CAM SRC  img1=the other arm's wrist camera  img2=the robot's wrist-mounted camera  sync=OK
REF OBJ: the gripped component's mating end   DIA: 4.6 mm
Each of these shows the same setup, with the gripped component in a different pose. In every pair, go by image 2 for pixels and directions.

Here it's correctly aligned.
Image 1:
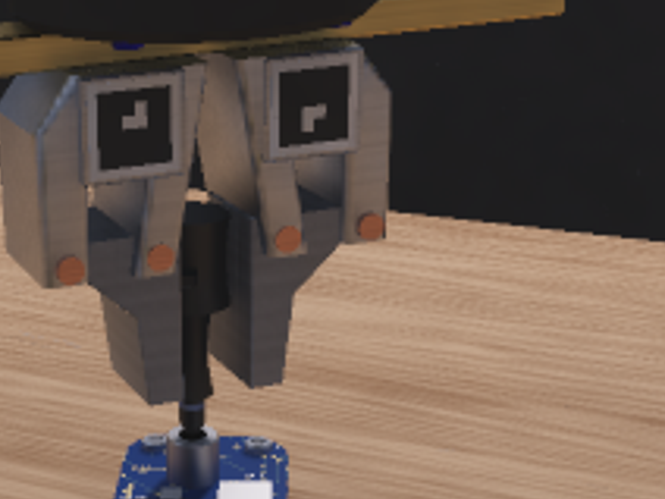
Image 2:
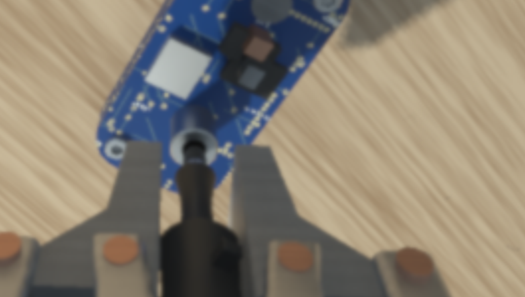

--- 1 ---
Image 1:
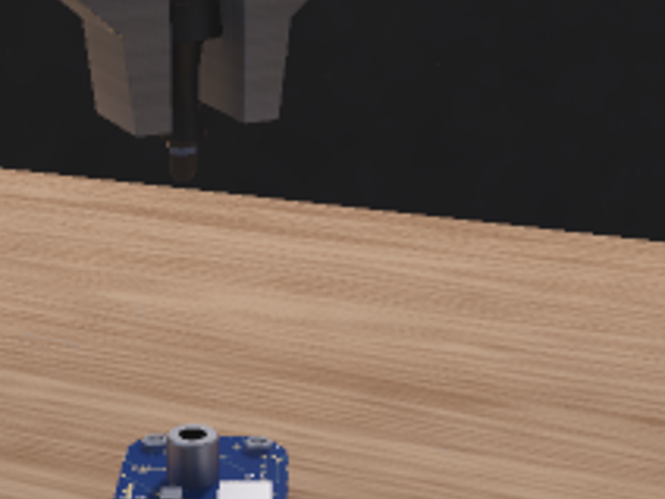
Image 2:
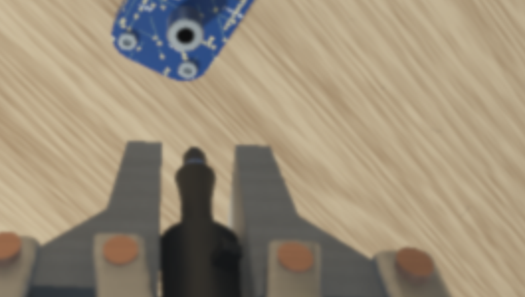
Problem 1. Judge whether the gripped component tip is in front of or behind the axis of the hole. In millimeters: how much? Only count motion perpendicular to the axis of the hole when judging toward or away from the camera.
behind, 1 mm

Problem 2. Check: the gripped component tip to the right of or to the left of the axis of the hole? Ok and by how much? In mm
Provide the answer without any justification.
right, 1 mm

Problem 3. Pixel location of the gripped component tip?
(194, 152)

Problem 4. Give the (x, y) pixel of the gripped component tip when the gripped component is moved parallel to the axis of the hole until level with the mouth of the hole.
(189, 38)
